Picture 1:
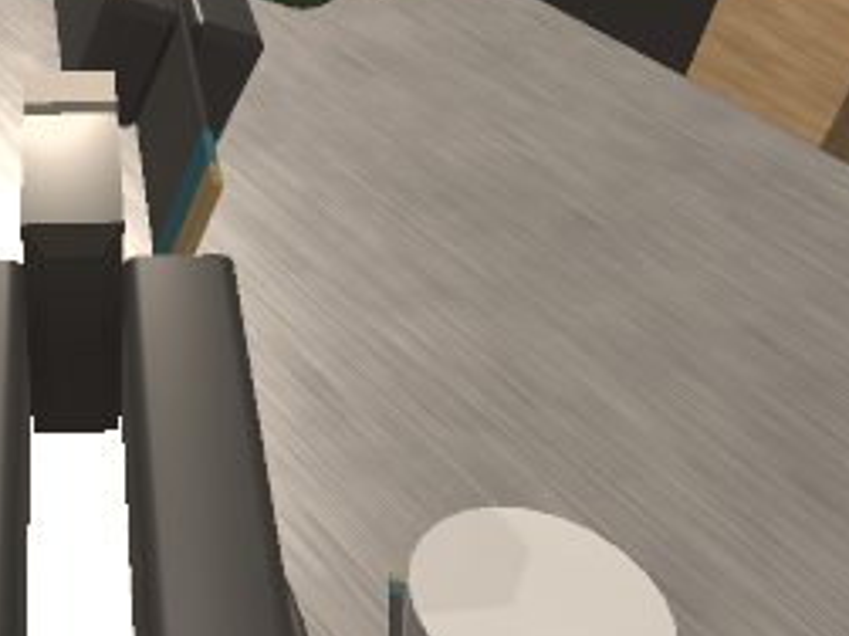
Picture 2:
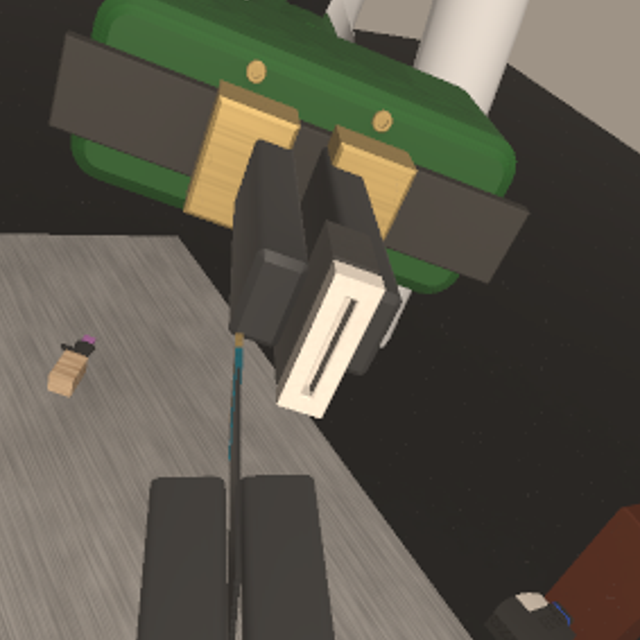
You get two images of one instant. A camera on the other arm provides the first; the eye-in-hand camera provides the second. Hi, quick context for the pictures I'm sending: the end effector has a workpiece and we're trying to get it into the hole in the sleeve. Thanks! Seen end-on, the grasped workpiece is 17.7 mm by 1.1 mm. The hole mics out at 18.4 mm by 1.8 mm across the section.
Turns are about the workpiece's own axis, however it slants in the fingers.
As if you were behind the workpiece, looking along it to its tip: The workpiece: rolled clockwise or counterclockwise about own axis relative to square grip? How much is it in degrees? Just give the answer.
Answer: Clockwise, 4.2°
